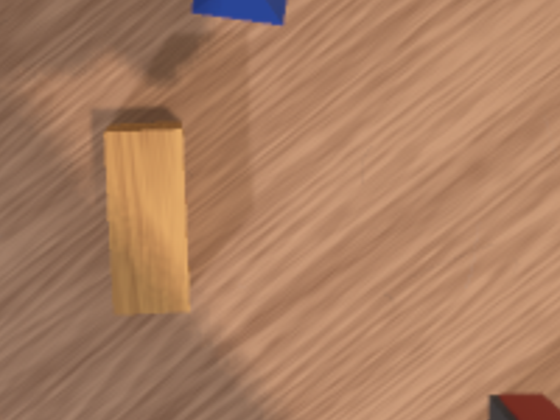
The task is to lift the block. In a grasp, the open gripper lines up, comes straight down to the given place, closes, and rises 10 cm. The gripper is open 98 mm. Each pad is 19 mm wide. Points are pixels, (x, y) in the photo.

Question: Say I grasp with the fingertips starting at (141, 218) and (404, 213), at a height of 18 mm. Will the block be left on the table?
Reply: Yes
